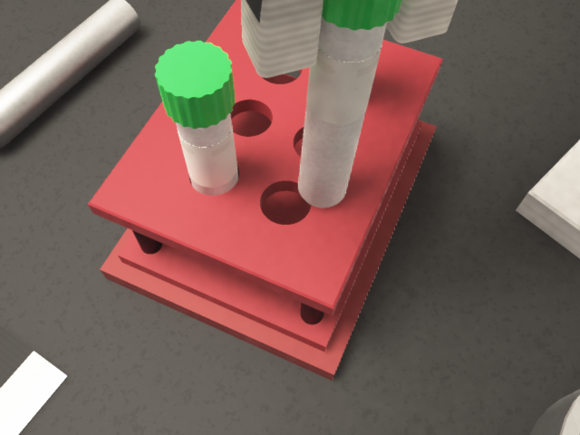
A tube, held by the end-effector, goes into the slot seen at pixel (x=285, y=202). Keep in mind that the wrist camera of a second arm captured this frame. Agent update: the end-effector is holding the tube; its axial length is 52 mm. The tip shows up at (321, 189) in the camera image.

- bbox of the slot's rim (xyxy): [259, 180, 311, 224]
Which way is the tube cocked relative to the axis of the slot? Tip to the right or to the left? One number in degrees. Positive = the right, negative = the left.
-2
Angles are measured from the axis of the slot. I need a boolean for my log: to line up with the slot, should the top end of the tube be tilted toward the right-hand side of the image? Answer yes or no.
no
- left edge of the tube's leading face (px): (300, 187)
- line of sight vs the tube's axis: 33°
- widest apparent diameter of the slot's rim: 52 px
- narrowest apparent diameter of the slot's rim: 44 px
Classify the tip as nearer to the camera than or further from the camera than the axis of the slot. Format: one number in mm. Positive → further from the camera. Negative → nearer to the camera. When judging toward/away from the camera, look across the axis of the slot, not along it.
3.2
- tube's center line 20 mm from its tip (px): (333, 122)
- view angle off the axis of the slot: 31°
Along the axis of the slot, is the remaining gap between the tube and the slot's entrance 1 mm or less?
yes
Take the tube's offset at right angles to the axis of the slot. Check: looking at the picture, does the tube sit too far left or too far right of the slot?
Too far right
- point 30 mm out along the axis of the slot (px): (285, 97)
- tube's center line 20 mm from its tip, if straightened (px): (328, 124)
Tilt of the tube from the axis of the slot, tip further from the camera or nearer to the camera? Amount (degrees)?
1° nearer
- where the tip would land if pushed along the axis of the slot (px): (321, 190)
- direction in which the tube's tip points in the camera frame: [-0.04, 0.50, 0.87]
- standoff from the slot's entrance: 0.3 mm
